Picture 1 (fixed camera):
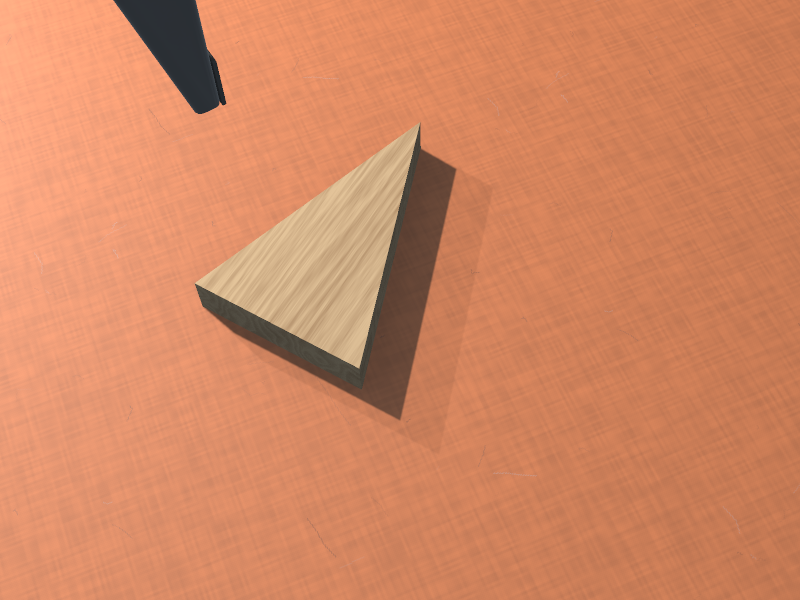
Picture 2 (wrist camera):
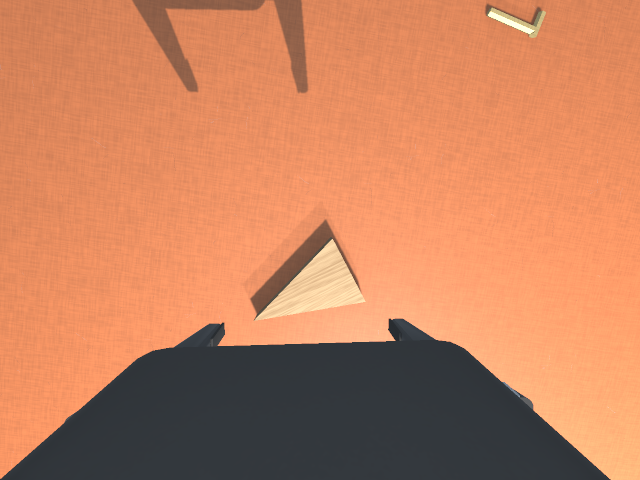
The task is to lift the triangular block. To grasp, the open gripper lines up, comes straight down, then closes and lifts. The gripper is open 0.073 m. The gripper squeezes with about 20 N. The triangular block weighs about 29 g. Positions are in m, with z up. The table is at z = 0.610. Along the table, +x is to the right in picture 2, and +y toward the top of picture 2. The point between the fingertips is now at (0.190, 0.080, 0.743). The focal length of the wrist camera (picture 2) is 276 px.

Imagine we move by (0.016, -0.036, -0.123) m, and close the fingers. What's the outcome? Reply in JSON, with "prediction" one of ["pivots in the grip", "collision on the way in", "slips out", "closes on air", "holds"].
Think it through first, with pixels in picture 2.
Open fingertips: (285, 306) and (365, 305)
Their height above the table: 0.010 m
Way in: a finger hits the triangular block at (284, 311).
Answer: {"prediction": "collision on the way in"}
